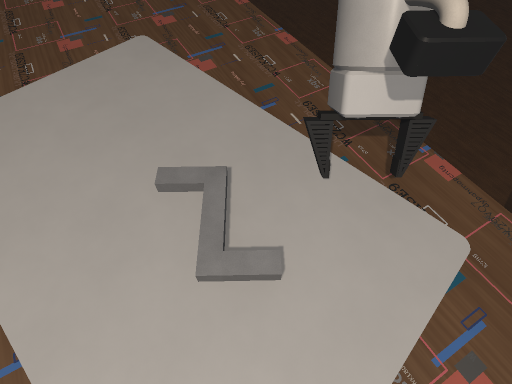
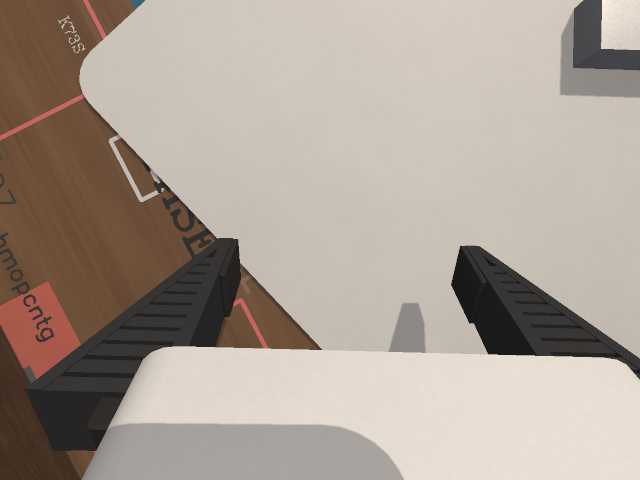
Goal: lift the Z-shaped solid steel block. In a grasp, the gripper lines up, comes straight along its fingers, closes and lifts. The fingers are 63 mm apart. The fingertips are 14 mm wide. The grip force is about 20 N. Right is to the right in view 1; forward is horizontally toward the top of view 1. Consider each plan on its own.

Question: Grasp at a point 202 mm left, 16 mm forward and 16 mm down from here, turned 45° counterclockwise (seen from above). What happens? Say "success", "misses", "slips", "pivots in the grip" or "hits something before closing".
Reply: slips

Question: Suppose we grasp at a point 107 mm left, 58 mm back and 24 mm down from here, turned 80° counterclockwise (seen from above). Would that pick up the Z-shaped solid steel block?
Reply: No

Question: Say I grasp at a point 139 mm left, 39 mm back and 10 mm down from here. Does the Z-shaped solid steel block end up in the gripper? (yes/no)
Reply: yes

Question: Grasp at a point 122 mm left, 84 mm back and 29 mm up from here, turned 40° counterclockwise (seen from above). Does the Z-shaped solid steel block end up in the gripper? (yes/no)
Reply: no

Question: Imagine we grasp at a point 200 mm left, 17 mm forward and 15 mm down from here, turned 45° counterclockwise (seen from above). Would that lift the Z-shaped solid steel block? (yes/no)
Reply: no

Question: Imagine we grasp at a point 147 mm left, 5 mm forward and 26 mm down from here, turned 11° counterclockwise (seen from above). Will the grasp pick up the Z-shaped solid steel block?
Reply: No
